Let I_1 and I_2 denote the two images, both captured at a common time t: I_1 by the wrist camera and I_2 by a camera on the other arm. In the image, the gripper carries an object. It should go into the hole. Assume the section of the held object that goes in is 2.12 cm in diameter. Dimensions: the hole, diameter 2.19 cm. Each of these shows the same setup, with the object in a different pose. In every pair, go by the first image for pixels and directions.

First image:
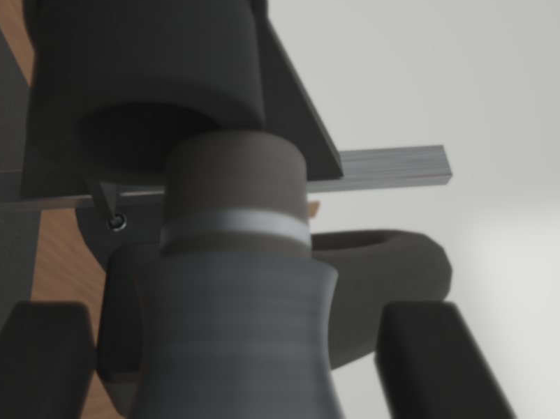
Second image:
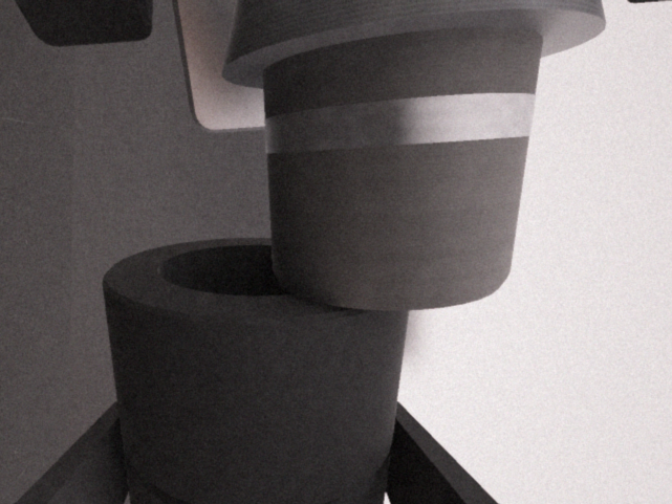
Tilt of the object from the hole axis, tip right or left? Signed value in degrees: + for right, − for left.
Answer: +3.7
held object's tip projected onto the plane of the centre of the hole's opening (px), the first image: [235, 157]
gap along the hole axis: 0.8 mm

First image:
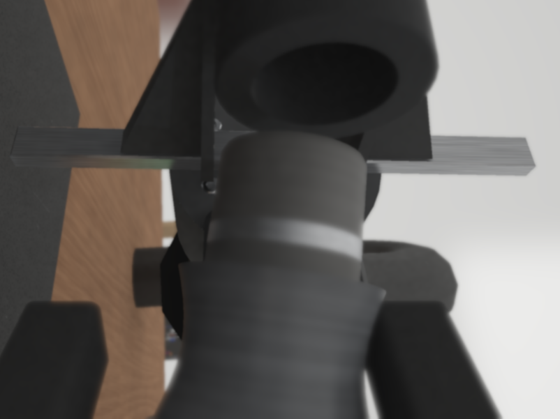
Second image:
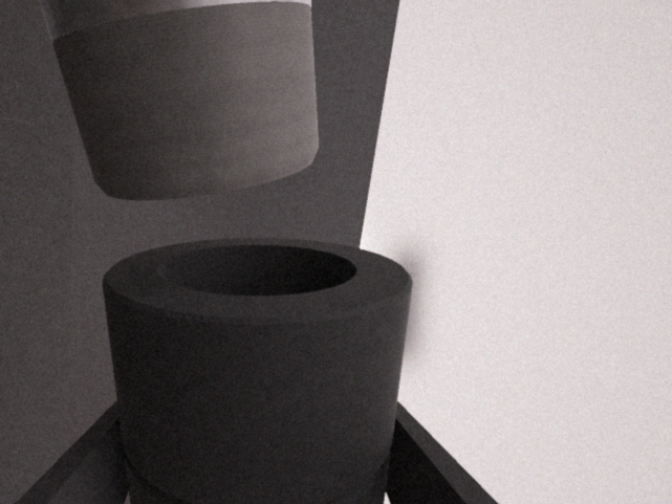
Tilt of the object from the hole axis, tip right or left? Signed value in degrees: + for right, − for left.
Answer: +9.0
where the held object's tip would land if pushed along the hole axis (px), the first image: [290, 99]
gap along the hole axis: 10.2 mm
